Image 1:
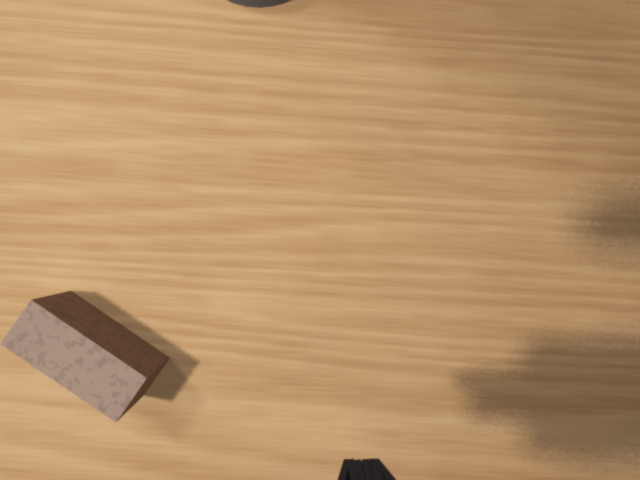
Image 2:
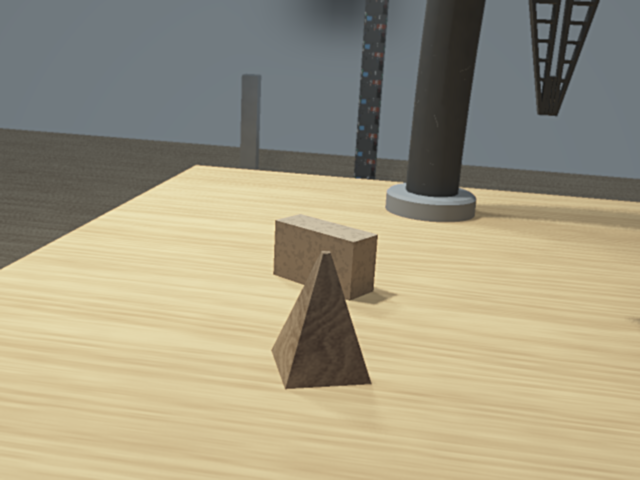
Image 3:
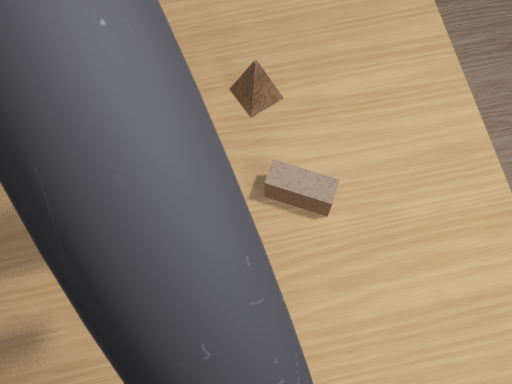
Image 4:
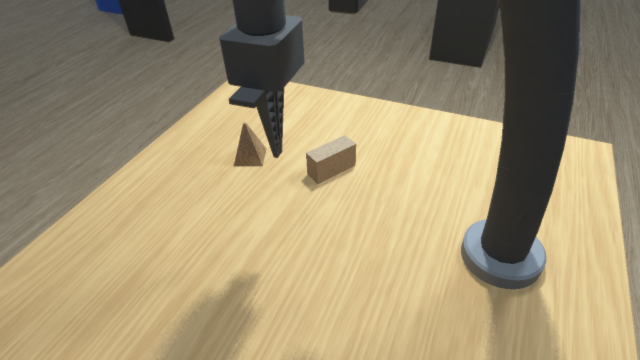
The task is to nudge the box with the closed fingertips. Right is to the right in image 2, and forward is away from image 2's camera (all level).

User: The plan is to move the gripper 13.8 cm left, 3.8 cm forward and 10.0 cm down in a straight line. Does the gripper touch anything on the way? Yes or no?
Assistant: Yes
